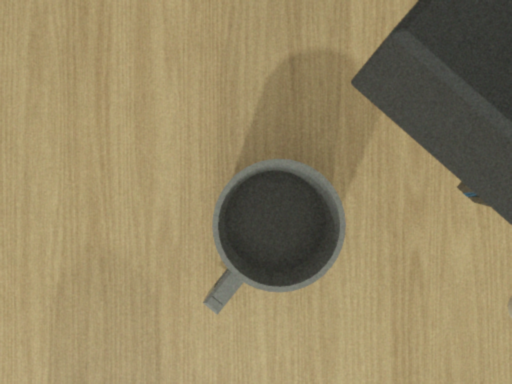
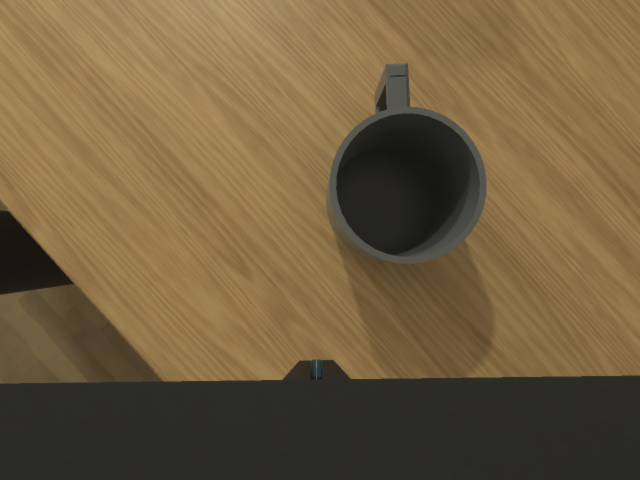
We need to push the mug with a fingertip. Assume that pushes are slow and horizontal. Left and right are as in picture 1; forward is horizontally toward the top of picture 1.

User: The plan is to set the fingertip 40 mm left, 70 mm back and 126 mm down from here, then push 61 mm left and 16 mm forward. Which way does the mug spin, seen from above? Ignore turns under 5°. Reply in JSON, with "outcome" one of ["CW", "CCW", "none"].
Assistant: {"outcome": "CW"}
